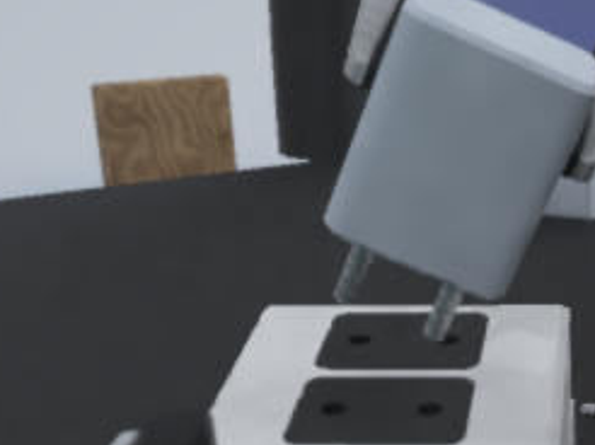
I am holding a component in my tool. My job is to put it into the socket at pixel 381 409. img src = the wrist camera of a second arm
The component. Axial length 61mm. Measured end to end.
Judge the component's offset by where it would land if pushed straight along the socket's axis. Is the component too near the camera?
No
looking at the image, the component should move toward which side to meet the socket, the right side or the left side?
the left side
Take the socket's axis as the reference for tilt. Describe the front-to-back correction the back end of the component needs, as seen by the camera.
Leaning away from the camera
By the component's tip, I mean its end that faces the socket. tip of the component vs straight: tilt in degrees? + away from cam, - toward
+5°
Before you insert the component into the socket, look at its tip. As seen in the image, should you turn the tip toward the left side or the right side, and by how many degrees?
The right side, 25 degrees
